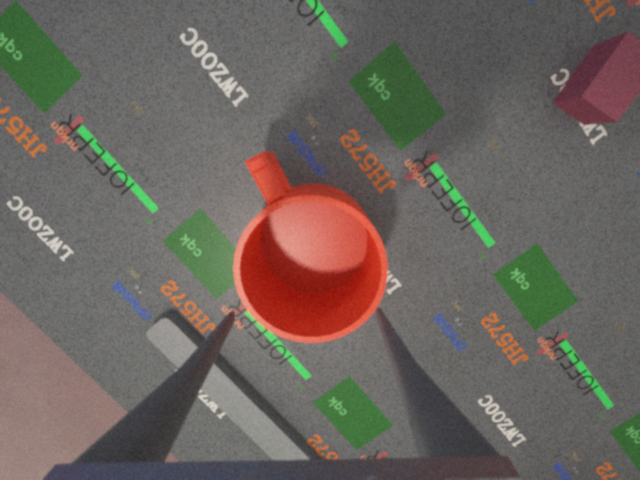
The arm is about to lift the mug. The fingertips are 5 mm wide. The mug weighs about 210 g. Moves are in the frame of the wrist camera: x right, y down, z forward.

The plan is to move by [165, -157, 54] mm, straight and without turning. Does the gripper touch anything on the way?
No
